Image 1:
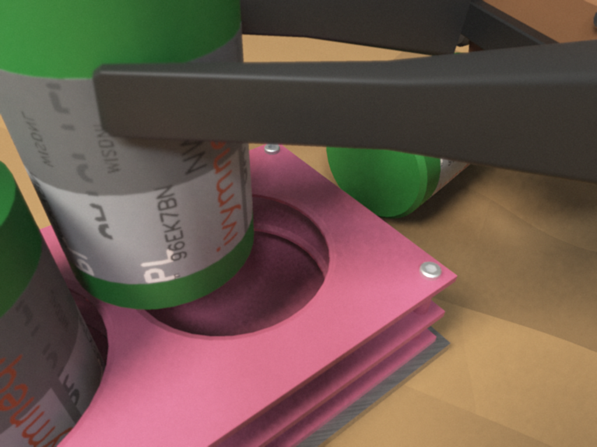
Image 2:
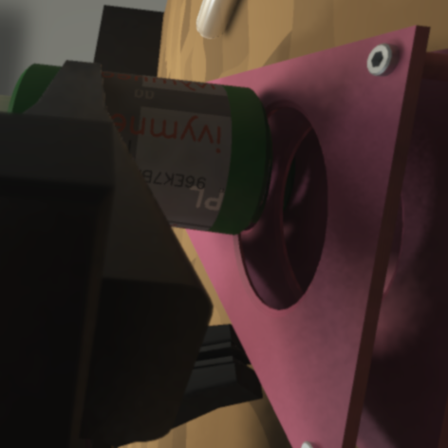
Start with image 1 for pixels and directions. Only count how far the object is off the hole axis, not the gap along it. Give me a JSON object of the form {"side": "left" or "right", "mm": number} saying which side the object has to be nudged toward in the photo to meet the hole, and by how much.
{"side": "right", "mm": 18.0}

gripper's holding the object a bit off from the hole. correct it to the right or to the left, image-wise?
to the right

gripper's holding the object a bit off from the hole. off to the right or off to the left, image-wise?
to the left
